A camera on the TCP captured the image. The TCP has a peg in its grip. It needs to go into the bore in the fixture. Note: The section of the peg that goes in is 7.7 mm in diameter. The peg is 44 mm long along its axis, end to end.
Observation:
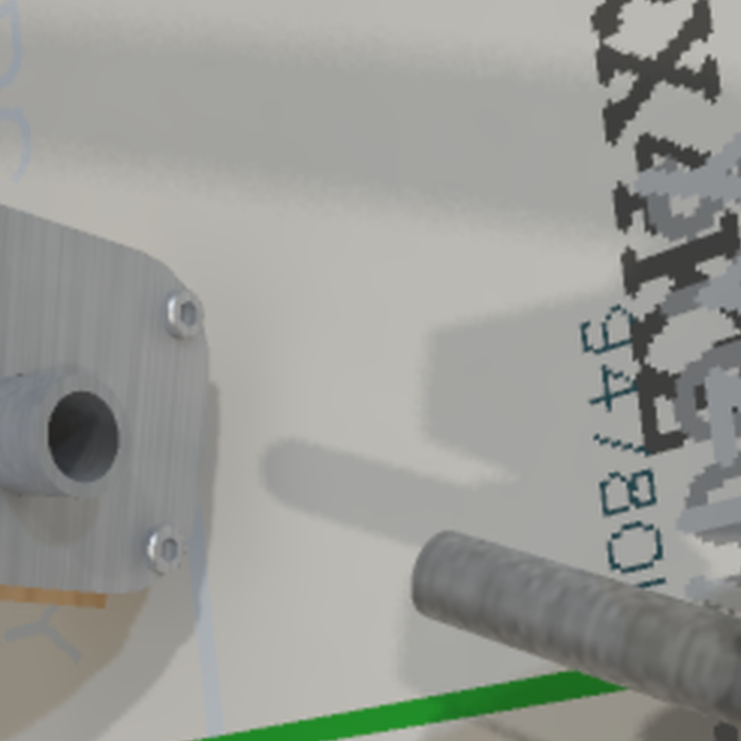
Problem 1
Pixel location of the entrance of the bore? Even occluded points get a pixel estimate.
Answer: (84, 437)
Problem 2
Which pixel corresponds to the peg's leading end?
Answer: (440, 574)
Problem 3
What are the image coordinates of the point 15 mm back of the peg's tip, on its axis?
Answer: (585, 621)
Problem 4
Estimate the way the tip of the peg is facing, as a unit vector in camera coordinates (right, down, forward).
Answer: [-0.76, -0.31, 0.58]
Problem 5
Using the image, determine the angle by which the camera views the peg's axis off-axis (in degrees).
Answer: 52
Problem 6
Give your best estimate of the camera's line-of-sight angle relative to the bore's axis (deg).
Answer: 40
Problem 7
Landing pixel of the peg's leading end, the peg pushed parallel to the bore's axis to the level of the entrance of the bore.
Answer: (108, 546)
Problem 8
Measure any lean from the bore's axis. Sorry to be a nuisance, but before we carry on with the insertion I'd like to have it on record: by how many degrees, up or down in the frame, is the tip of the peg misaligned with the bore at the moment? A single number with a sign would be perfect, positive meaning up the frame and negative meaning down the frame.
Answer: +10°
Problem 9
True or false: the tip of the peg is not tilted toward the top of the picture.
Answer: False
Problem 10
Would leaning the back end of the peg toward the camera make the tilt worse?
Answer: Yes
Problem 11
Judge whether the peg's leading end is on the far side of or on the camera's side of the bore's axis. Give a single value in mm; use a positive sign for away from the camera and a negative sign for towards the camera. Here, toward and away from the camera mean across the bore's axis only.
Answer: +3.3
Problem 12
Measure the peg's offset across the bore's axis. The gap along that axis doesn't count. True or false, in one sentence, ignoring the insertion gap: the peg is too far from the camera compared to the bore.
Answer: True, it is too far from the camera.
